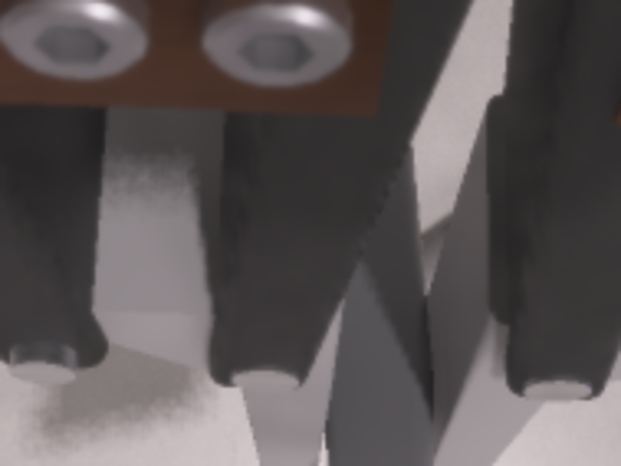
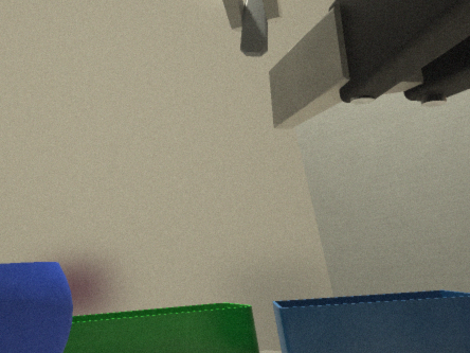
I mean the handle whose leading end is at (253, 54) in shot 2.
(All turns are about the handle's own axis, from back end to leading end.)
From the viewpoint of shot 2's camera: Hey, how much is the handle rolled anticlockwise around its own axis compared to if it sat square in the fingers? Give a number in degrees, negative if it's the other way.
-18
